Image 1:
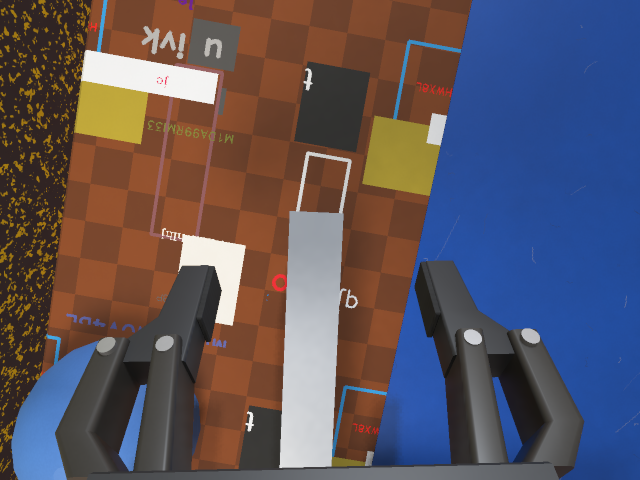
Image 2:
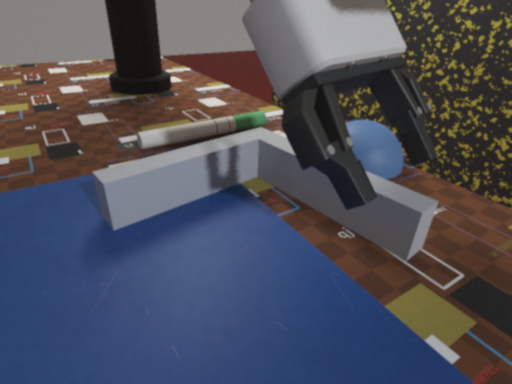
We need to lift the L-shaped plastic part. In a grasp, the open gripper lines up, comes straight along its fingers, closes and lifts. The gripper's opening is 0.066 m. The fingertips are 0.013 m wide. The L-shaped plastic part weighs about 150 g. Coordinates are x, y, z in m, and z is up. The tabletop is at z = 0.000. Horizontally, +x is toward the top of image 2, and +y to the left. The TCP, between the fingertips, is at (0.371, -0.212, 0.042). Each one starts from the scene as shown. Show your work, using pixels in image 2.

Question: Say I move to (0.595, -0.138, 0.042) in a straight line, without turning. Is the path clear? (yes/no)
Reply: Path of the gripper's tip: (397, 179) to (261, 84)
Height above the table: 0.042 m to 0.042 m
Nothing is in the way.
Answer: yes

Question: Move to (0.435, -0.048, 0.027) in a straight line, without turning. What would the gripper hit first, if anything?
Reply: Path of the gripper's tip: (397, 179) to (142, 150)
Height above the table: 0.042 m to 0.027 m
After 0.052 m, a finger hits the L-shaped plastic part at (332, 157).
Answer: The L-shaped plastic part

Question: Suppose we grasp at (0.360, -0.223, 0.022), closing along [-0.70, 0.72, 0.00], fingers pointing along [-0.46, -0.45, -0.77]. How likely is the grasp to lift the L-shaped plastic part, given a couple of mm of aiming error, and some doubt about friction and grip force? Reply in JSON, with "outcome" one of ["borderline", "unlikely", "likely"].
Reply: Open fingertips: (388, 244) and (438, 199)
Their height above the table: 0.022 m
Way in: clear.
The fingers overlap it by 0.019 m from their tips.
Width at the pads: 0.019 m
Once gripped, the pads press on it head-on.
Weight: about 150 g
Center of mass: (260, 178)
The pads can hold that.
Answer: {"outcome": "likely"}

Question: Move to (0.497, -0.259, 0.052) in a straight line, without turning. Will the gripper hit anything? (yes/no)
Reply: Path of the gripper's tip: (397, 179) to (402, 102)
Height above the table: 0.042 m to 0.052 m
Nothing is in the way.
Answer: no

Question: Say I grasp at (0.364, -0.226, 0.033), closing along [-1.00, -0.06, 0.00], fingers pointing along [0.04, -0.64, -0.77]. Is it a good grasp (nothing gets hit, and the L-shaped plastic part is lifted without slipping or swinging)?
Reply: Open fingertips: (397, 172) and (455, 234)
Their height above the table: 0.033 m
Way in: clear.
The fingers overlap it by 0.005 m from their tips.
They meet a corner or a slope.
That's too steep for friction to hold.
Answer: No
